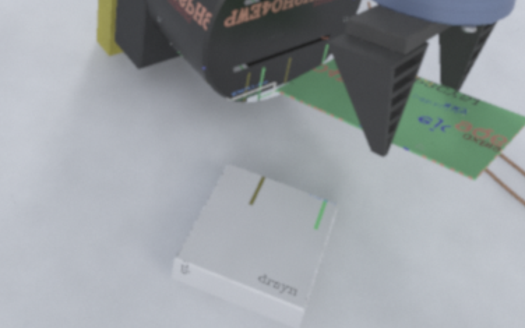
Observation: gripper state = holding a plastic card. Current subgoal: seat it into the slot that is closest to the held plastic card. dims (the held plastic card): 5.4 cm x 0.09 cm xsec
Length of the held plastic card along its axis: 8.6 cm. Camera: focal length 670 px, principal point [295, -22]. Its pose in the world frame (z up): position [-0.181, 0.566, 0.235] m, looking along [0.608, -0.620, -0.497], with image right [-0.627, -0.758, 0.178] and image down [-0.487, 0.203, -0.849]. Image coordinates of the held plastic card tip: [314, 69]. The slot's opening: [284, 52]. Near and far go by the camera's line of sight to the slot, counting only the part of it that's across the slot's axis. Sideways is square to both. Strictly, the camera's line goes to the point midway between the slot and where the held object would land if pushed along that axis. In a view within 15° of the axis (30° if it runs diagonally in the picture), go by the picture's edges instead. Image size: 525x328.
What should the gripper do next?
Swing the plastic card's rear end 17 degrees down in the image, pivoting on its tip. Roll it 4 degrees counterclockwise, as seen from its rear end. Shift the plastic card 3.2 mm down in the image and 1.8 mm toward the camera. Then slide it straight in.
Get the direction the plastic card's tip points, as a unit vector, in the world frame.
[0.96, 0.20, -0.20]
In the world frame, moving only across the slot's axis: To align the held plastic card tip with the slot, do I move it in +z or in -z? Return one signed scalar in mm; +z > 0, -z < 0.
-1.0
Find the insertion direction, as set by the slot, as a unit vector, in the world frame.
[1.00, 0.00, 0.00]
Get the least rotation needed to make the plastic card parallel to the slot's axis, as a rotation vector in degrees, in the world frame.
[0, -12, -12]
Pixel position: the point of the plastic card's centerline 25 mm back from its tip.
[363, 89]
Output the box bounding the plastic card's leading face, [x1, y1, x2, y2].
[277, 50, 347, 89]
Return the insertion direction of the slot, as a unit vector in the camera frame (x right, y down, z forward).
[-0.63, -0.49, 0.61]
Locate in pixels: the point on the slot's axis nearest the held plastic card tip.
[307, 73]
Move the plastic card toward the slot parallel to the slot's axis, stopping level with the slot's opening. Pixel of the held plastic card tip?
[290, 48]
